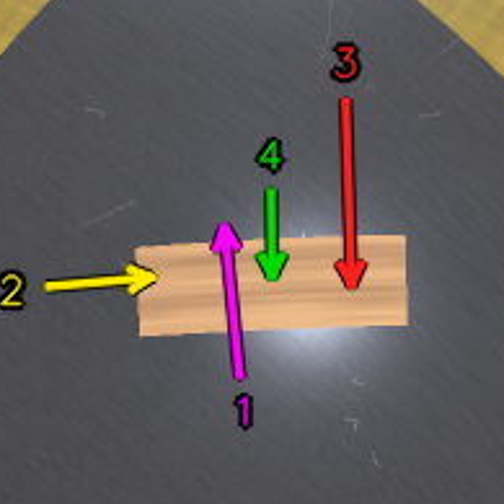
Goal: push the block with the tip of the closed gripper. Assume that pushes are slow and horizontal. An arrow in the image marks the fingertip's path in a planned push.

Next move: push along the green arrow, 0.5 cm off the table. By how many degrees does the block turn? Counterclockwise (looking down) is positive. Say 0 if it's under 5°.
0
